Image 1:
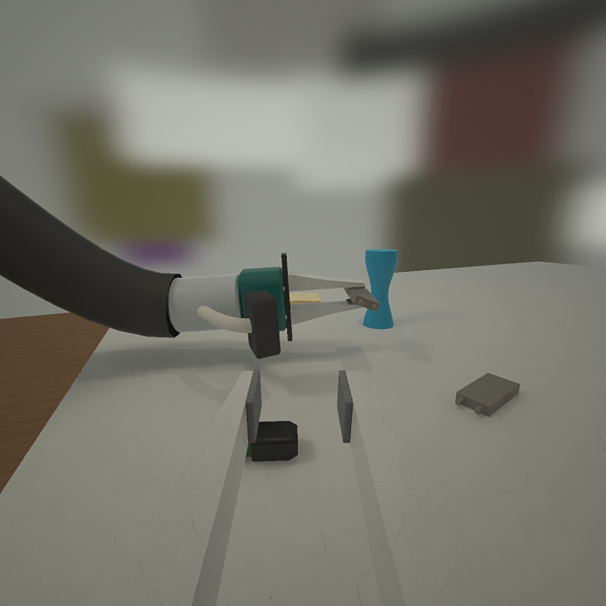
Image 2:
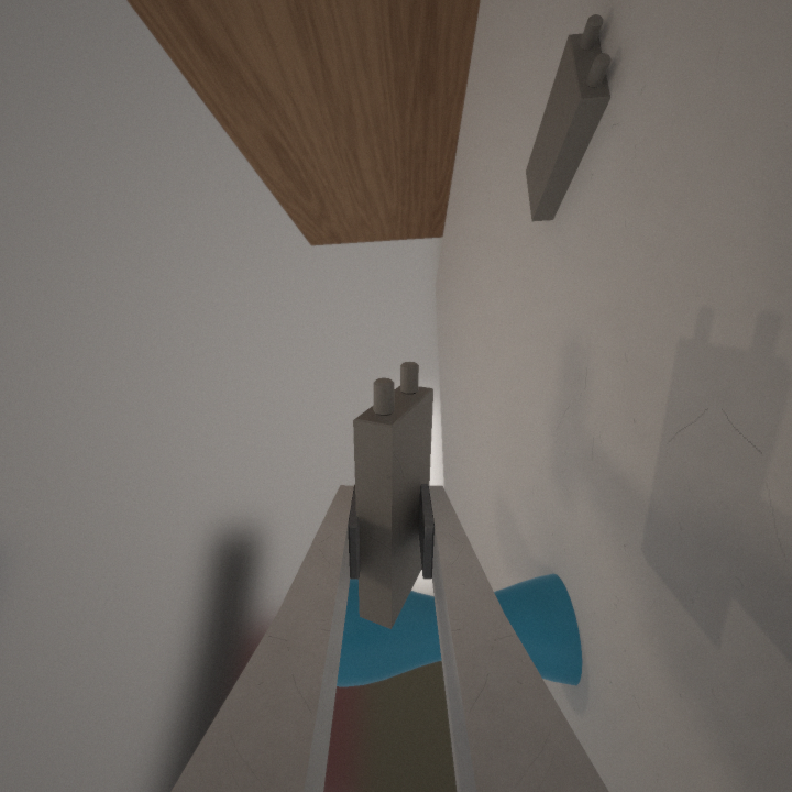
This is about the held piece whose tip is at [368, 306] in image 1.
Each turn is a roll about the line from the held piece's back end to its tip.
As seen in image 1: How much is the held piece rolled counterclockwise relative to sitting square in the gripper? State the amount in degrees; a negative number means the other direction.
-24

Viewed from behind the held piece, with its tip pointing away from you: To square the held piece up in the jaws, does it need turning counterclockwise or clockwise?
clockwise
